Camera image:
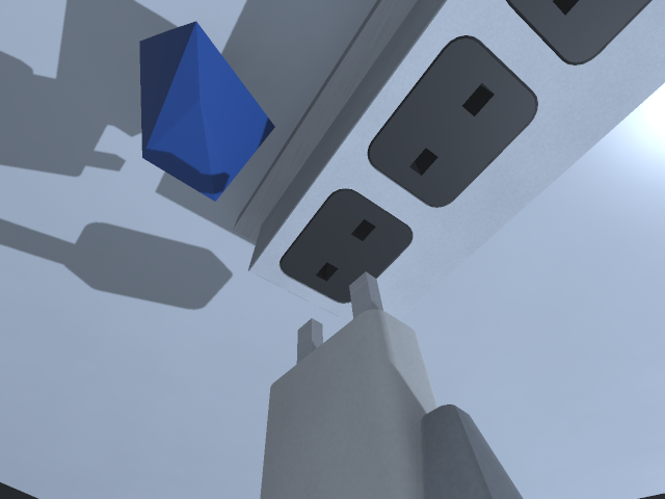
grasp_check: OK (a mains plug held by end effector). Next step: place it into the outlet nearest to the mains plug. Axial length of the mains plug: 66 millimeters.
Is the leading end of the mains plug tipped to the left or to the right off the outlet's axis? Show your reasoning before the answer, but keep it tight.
Leading end at [335, 304]
30 mm back along its center line: [343, 405]
If it were straight, that would be at [336, 402]
The difference has a component of 6.4 px to the right
At about 4.71 px/mm, that's 6.4 / 4.71 = 1.4 mm
Its tail end leans asin(1.4 / 30) = 3° that way, so its leading end points to the left
Answer: left
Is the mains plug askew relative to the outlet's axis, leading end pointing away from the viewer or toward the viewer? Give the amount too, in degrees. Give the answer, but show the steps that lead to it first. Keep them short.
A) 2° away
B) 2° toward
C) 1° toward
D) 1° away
If it were straight, the mains plug would be seen about 43° from end-on
It's seen about 45° from end-on
Its tail end leans 45 - 43 = 2° away from the viewer, so its leading end points toward the viewer
Answer: B
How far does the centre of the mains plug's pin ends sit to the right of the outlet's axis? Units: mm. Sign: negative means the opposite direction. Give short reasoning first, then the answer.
Leading end at [335, 304], outlet at [344, 252]
Gap along the axis ≈ 32.4 mm
Pushed straight in, it lands at [334, 240]
Its miss has a component of 9.7 px to the left
Scale that way ≈ 2.84 px/mm
Offset = 9.7 / 2.84 = 3.4 mm
Answer: -3.4
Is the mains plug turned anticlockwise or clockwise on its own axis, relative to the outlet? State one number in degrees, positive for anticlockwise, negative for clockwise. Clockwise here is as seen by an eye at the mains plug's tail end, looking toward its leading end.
-6
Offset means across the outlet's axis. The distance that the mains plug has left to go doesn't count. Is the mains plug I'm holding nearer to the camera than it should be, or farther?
It's nearer than it should be.
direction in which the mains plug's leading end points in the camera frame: [-0.05, -0.60, 0.80]
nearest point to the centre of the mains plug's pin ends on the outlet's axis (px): [347, 317]
